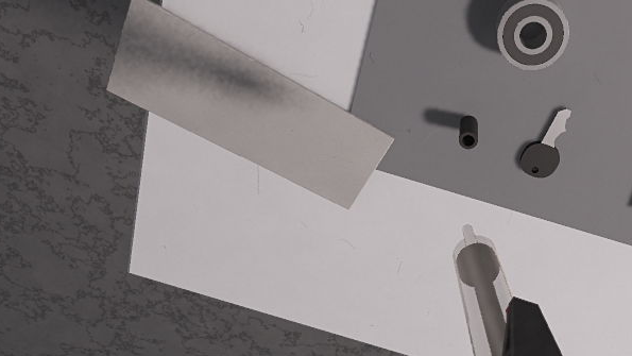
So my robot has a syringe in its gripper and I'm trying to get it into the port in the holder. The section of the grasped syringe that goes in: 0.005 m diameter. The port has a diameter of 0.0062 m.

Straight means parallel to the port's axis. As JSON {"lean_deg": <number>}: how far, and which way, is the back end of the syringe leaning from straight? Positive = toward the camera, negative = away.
{"lean_deg": 9}

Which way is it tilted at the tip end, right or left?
left

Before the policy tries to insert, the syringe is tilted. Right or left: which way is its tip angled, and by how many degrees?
Left, 9 degrees

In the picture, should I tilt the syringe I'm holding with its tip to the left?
No

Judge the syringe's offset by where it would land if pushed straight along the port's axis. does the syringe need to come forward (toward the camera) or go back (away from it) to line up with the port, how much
forward, 4 mm
